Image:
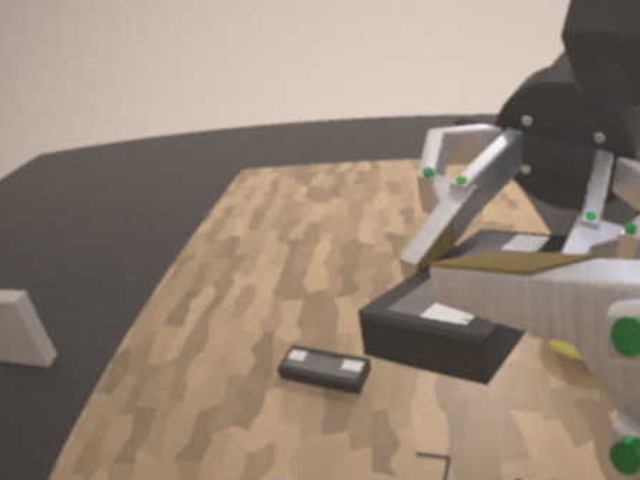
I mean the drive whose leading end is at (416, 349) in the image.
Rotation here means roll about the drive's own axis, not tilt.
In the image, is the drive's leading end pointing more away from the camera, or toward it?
Toward
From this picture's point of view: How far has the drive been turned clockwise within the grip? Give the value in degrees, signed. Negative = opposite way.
-12
